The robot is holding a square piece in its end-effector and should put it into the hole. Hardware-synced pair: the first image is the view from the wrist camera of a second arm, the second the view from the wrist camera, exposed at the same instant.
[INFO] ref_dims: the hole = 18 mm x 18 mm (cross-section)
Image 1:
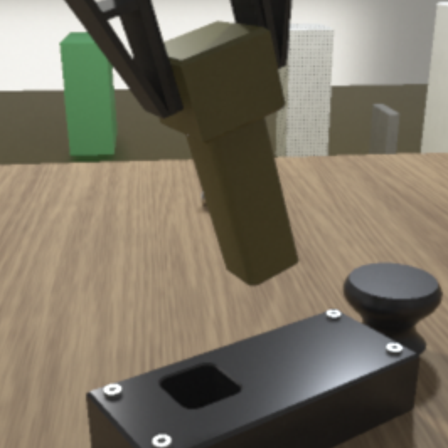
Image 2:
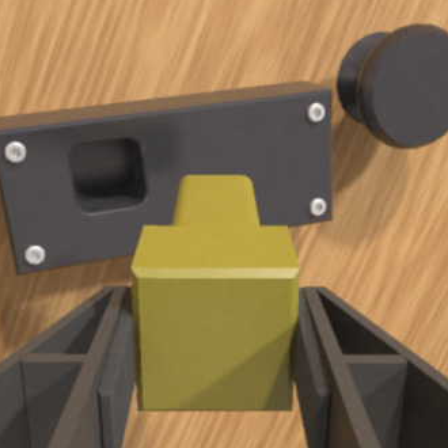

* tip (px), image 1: (261, 264)
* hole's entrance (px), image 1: (200, 384)
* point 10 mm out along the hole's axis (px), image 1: (199, 352)
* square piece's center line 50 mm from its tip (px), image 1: (213, 83)
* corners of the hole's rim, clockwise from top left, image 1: (155, 380), (210, 360), (246, 389), (188, 411)
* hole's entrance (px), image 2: (109, 176)
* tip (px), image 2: (215, 210)
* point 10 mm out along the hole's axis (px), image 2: (115, 187)
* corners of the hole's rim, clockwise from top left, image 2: (68, 146), (140, 137), (148, 204), (79, 215)
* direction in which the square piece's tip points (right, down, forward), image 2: [-0.01, -0.35, 0.94]
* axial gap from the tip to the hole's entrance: 32.1 mm
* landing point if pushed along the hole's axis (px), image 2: (181, 174)
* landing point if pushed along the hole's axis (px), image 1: (260, 367)
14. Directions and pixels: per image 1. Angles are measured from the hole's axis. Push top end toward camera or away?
away
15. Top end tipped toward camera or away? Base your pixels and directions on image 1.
toward
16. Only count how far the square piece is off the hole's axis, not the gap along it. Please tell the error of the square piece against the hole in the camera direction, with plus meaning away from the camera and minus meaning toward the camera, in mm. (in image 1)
+8.7 mm
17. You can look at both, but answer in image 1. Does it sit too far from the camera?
Yes.
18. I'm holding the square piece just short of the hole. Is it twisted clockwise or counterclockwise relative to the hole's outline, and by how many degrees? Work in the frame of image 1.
Clockwise, 5 degrees.
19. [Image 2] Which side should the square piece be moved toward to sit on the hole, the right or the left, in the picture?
left
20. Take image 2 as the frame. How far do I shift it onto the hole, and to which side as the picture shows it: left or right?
18.8 mm to the left
